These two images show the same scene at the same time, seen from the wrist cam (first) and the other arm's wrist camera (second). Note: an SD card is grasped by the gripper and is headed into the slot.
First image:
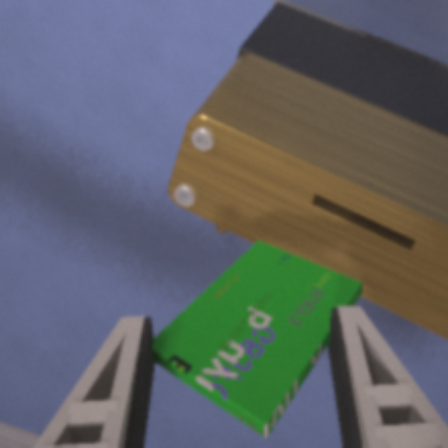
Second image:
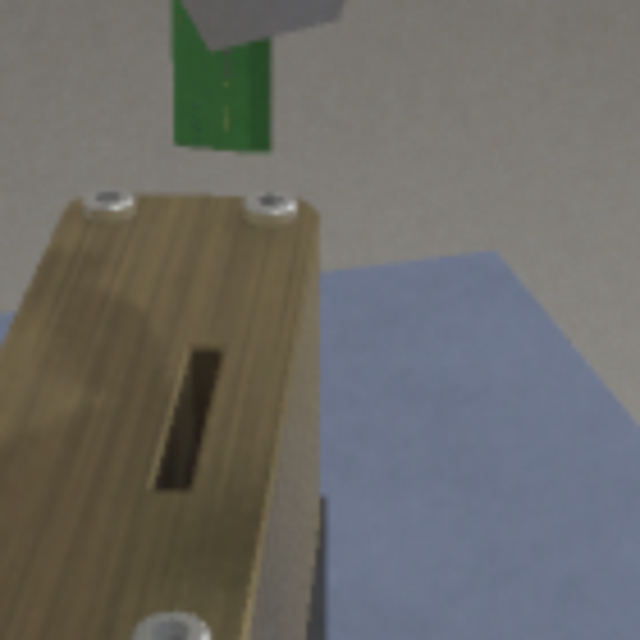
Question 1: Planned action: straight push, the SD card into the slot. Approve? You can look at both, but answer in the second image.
No. Tilt the SD card's tail end 2.0° left and 20.5° toward the camera, pivoting on its leading end. Twist it 23.7° clockwise, as seen from its tail end. Shift the SD card 3.8 mm left and 10.2 mm toward the camera. Then slide it straight in.
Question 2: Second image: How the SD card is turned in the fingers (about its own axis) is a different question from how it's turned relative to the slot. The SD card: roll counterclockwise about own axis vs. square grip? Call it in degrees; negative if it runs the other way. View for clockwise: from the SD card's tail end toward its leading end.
+2.7
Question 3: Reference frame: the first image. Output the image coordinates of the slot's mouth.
(362, 223)
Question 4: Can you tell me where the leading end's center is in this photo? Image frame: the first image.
(307, 264)
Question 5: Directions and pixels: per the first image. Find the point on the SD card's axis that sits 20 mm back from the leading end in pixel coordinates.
(248, 332)
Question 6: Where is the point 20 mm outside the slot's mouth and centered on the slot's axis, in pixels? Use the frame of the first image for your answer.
(354, 293)
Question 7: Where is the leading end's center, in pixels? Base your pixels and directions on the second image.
(219, 149)
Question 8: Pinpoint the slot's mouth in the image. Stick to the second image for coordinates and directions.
(189, 412)
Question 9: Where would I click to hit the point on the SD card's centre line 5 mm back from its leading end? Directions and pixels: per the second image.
(219, 91)
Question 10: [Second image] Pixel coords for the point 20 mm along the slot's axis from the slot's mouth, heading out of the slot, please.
(178, 208)
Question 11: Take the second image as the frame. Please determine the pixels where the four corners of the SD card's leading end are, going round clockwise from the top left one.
(173, 145), (195, 145), (273, 153), (248, 153)
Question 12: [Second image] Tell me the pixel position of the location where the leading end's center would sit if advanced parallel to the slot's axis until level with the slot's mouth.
(228, 356)
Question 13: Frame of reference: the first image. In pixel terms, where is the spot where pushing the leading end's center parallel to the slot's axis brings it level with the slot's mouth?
(323, 196)
